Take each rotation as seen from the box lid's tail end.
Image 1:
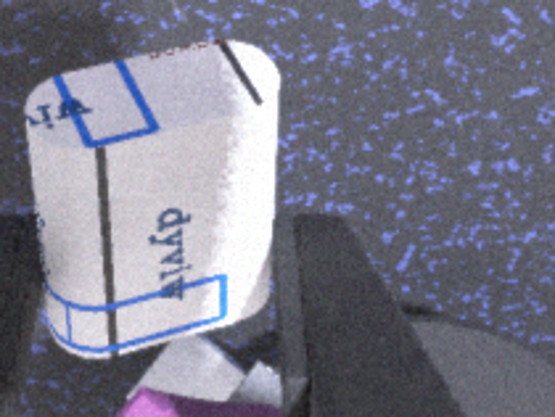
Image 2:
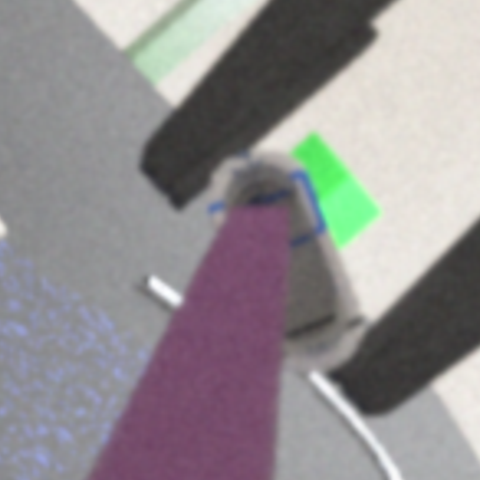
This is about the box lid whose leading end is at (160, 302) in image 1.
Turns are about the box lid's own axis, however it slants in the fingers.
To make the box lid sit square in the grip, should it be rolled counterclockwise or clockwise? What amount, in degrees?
clockwise, 21°
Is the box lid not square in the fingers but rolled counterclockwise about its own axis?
yes
